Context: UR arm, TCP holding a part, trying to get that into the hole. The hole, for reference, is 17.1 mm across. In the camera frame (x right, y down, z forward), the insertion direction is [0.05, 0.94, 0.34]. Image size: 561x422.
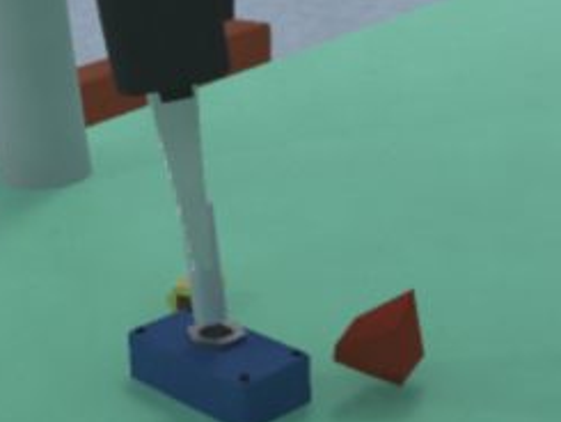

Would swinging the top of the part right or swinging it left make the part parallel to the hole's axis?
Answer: Right
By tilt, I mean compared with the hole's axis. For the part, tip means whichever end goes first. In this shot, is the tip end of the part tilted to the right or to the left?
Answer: It's tilted to the right.
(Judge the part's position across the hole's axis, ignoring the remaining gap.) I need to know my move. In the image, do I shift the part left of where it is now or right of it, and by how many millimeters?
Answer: Right of it, 2 mm
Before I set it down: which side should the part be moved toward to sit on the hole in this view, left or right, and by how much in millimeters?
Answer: Right, 2 millimeters
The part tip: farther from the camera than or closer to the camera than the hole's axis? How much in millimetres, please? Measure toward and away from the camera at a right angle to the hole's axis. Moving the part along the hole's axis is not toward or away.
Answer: Hard to tell from this view: probably between 6 mm closer and 6 mm farther. I'd look again from closer, or from another side.
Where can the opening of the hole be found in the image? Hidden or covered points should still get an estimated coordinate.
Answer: (216, 331)
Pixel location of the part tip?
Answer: (210, 317)
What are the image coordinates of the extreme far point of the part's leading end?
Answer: (210, 309)
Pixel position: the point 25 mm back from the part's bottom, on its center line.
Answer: (204, 271)
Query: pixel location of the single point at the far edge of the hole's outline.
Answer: (215, 323)
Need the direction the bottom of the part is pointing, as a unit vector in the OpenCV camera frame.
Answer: [0.13, 0.92, 0.37]
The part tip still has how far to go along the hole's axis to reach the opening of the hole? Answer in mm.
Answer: 8 mm
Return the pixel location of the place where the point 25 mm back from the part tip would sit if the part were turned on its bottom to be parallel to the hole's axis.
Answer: (208, 270)
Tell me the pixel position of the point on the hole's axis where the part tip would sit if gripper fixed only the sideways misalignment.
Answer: (215, 316)
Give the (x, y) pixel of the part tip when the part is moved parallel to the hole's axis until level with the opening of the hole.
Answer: (211, 331)
